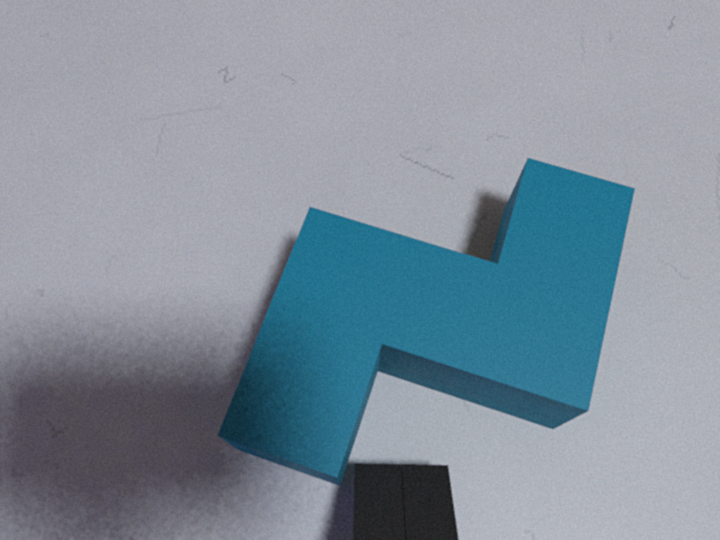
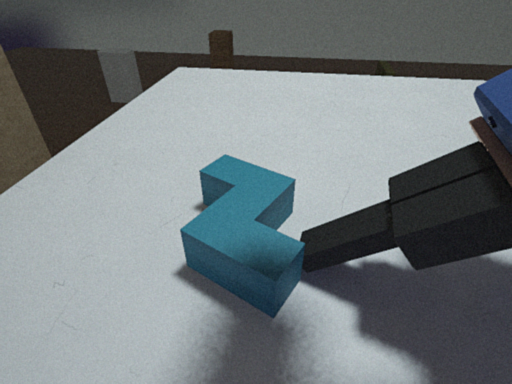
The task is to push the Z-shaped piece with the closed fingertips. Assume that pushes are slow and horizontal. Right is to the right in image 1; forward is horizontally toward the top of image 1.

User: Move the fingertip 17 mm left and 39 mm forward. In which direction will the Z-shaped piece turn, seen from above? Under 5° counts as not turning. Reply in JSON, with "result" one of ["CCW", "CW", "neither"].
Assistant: {"result": "CW"}

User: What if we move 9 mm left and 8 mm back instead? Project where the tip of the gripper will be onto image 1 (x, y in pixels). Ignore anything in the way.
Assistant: [360, 513]

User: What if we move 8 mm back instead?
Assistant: [400, 514]
